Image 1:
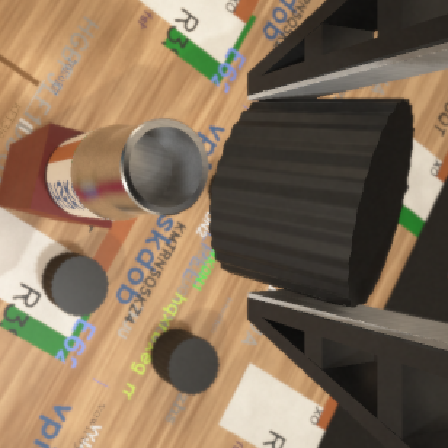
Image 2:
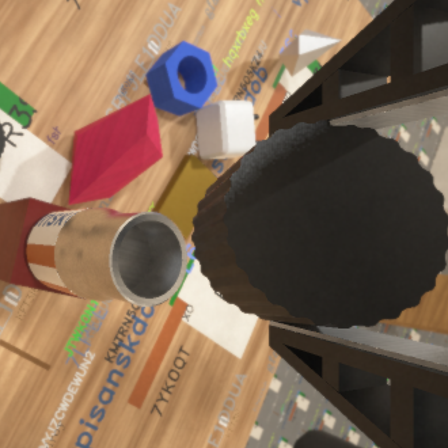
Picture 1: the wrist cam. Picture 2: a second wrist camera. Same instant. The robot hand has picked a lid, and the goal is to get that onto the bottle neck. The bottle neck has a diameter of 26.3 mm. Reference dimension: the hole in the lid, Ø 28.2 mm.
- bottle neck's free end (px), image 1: x=166, y=166
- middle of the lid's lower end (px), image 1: x=252, y=188
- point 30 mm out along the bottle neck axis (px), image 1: x=253, y=156
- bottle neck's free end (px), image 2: x=151, y=259
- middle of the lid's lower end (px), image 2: x=275, y=238
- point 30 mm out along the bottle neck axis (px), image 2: x=243, y=269
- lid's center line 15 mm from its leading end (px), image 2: x=319, y=224
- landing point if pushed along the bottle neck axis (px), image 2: x=162, y=236
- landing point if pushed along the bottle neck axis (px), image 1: x=153, y=190
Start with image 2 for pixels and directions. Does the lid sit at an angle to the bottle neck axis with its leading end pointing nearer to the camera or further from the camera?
further
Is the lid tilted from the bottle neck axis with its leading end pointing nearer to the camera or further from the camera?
further
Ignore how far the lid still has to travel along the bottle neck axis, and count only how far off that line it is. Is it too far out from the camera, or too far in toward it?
Too far out from the camera, 3.5 mm.
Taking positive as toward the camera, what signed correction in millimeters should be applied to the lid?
+3.5 mm
